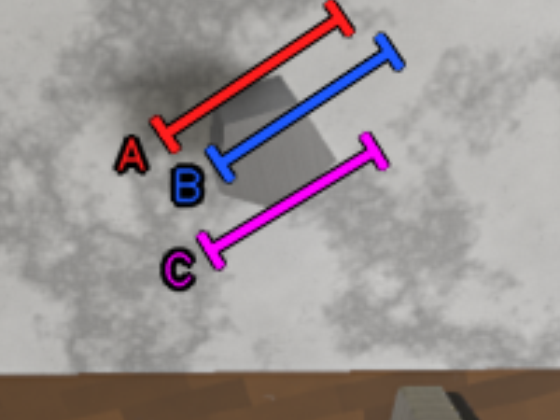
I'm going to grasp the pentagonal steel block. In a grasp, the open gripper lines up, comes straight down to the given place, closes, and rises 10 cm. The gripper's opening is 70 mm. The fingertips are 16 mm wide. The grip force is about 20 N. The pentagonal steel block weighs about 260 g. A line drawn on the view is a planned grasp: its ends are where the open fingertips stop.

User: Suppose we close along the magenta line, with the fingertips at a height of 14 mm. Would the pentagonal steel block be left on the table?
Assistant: Yes.
